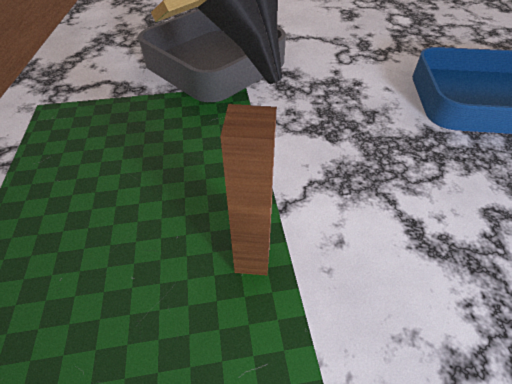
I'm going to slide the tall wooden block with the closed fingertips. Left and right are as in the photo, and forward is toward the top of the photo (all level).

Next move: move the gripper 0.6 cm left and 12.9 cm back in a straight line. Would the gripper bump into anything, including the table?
Yes
